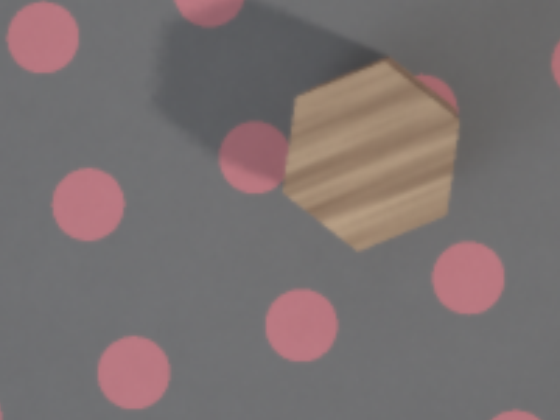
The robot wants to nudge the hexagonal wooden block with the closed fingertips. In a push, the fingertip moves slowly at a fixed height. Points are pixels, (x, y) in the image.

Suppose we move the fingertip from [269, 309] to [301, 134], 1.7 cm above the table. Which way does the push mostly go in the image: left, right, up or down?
up

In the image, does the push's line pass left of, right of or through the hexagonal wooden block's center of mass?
Left of it

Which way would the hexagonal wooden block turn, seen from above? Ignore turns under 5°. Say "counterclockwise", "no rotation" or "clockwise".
clockwise
